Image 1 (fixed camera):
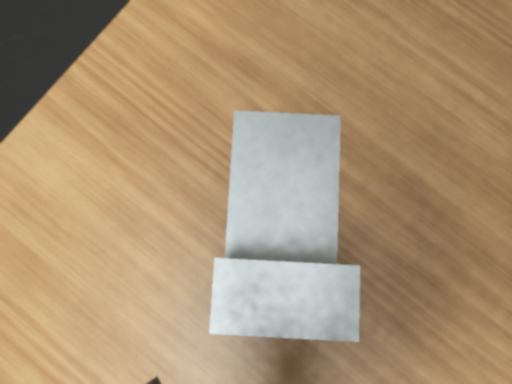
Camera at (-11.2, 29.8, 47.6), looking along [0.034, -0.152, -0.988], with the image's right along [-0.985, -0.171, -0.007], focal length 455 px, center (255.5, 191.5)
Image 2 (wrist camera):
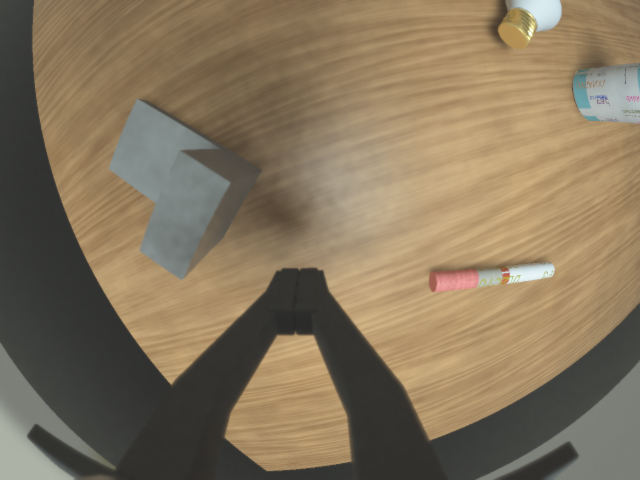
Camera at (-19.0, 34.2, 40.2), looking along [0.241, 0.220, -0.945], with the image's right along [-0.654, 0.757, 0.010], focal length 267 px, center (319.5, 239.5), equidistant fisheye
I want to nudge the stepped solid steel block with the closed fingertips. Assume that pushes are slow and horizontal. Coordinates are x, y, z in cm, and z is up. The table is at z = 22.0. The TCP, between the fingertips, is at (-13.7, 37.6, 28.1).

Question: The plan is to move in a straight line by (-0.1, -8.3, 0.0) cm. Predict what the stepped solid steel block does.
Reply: It slides, and turns counterclockwise by about 20° (seen from above).
